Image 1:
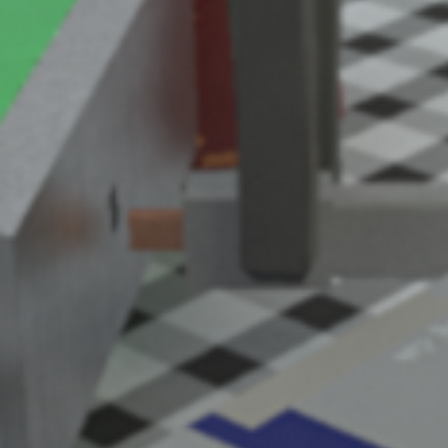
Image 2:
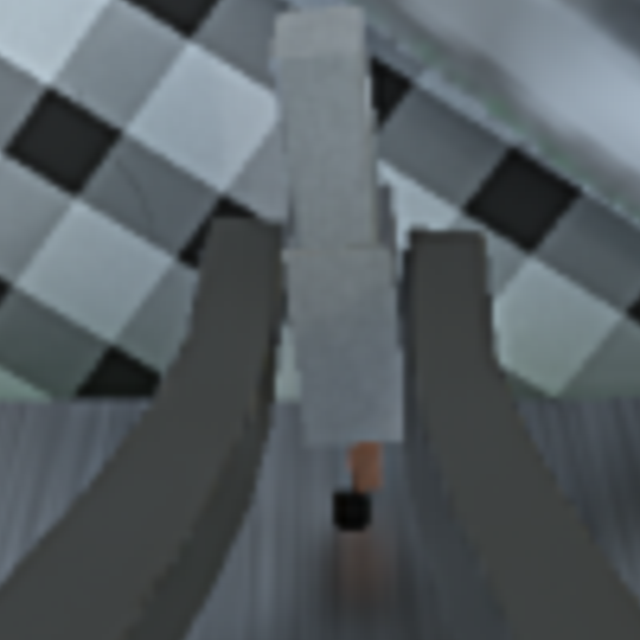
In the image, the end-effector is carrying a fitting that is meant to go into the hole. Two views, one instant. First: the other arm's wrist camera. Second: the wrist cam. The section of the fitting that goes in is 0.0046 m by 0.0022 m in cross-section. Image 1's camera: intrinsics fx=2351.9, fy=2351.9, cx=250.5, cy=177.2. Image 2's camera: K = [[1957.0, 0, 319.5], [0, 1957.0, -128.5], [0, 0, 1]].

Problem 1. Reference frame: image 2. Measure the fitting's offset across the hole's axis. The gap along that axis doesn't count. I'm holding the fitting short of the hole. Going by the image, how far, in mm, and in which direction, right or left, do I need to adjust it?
1.2 mm, left
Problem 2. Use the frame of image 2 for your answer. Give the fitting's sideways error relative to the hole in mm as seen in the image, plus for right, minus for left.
+1.2 mm
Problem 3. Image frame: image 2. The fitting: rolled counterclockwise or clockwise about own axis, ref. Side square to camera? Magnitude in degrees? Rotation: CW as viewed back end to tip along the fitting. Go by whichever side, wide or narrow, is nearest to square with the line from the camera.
Can't tell exactly from this view: somewhere between 31° clockwise and 10° counterclockwise. A closer look or another angle would help.
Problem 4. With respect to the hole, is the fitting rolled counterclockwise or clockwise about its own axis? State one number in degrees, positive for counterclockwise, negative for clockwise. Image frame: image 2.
-2
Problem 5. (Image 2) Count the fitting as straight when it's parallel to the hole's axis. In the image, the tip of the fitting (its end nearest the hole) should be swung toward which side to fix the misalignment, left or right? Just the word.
left
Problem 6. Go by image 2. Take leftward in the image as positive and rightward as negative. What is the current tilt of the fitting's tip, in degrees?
-6°
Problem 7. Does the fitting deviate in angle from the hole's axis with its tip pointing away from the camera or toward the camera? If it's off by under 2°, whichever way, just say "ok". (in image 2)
ok
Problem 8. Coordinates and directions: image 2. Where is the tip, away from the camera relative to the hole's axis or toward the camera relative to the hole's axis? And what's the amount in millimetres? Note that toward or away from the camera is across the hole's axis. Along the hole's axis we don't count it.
Away, 1.8 mm
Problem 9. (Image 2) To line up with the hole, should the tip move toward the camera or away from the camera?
Toward
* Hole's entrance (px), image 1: [114, 209]
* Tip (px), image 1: [129, 229]
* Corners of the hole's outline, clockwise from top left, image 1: [115, 181], [117, 225], [112, 236], [110, 192]
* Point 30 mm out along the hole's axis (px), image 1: [391, 221]
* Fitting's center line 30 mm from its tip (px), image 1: [408, 231]
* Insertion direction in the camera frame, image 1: [-0.99, -0.04, 0.14]
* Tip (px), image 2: [367, 474]
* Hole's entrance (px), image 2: [351, 508]
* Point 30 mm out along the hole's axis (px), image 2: [352, 150]
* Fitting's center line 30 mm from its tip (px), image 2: [327, 116]
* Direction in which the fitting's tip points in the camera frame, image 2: [0.10, 0.95, 0.29]
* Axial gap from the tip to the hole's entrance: 1.9 mm
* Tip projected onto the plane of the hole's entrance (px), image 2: [367, 495]
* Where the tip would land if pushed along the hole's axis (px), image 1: [112, 228]
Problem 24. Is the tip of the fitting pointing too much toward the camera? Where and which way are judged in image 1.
Yes
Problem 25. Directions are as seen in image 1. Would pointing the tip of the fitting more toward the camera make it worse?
Yes
